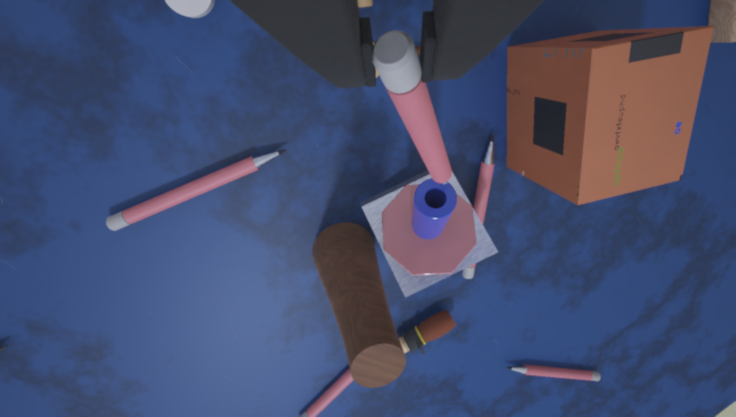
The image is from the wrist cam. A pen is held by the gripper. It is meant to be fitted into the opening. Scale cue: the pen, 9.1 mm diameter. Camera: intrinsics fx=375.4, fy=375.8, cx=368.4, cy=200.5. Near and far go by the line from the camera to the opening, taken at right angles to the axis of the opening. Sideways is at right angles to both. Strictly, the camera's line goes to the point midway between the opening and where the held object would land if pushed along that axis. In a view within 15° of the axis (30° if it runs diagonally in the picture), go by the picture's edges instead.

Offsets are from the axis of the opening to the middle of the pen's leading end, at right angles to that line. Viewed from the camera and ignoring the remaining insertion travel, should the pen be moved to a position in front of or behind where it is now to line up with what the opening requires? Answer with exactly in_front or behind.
in_front

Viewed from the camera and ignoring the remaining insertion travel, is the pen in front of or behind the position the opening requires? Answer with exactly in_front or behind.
behind

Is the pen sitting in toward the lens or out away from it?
out

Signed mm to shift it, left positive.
2.6 mm

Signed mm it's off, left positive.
-2.6 mm

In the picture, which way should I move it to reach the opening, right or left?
left

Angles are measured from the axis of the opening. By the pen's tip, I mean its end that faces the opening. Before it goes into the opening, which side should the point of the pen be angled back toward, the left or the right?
It should be angled back toward the left.

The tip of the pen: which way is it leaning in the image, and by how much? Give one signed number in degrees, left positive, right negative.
-9.8°

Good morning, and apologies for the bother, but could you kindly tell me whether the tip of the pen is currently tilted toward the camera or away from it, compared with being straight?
Away

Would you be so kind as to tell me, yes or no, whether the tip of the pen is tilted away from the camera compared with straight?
Yes
